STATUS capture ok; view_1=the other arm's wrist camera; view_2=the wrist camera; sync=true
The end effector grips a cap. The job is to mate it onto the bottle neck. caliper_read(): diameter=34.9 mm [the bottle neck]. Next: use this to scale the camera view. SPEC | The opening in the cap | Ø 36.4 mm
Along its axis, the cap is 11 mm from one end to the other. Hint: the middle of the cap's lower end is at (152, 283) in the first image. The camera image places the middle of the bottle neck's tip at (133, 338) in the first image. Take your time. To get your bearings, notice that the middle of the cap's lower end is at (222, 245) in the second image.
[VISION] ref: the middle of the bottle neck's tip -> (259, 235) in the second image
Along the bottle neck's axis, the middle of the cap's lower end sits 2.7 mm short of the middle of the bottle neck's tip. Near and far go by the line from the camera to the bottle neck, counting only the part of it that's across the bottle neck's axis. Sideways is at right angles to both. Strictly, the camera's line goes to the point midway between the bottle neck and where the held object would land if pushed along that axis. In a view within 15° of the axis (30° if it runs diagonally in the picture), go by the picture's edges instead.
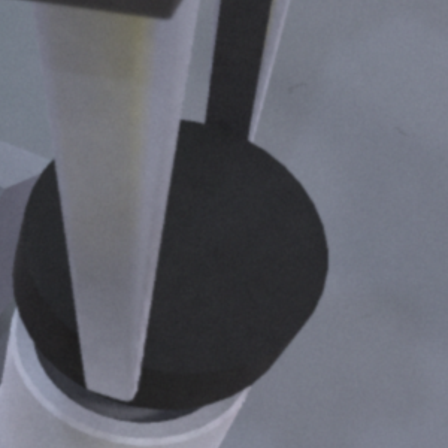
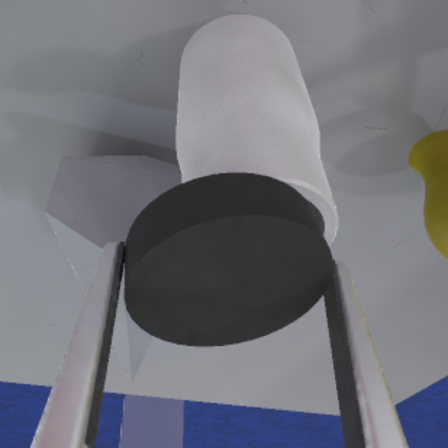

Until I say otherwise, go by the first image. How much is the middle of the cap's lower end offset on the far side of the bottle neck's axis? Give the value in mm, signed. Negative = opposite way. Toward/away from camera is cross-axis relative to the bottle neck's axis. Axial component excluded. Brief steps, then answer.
The first image: leading end at (152, 283), bottle neck at (133, 338)
The second image: leading end at (222, 245), bottle neck at (259, 235)
Let g be the gap along the axis, d the offset away from the first image's camera, and s the offset to the right in the first image
s ≈ 0.1 mm
In the first image it looks 8.2 mm out along the axis: 0.61 g + 0.79 d = 8.2
In the second image it looks 1.1 mm out along the axis: 0.78 g - 0.12 d - 0.61 s = 1.1
Solving: g = 2.8 mm, d = 8.3 mm
Answer: 8.3
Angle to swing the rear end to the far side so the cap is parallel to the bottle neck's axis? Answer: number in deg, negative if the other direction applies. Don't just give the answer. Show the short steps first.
Leading end at (152, 283)
10 mm back along its center line: (170, 244)
If it were straight, that would be at (168, 237)
The difference has a component of 6.4 px to the near side
At about 5.57 px/mm, that's 6.4 / 5.57 = 1.1 mm
Its rear end leans asin(1.1 / 10) = 6° that way, so its leading end points to the far side
Answer: 6
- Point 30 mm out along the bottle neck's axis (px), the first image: (184, 187)
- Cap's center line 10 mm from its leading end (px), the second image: (230, 284)
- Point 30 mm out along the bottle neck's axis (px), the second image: (278, 375)
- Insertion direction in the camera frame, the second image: [-0.05, -0.69, 0.73]
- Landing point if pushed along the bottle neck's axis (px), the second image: (222, 235)
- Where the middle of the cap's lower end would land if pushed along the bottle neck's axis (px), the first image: (148, 295)
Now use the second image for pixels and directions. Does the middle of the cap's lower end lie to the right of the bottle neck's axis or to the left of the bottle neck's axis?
Left
